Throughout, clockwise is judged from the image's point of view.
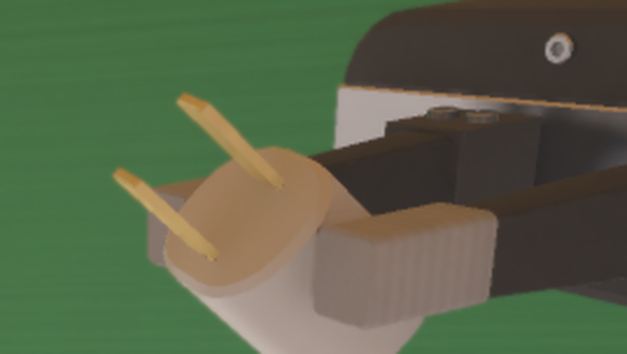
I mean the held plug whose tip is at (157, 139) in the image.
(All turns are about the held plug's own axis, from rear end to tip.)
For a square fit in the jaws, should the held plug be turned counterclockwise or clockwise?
counterclockwise
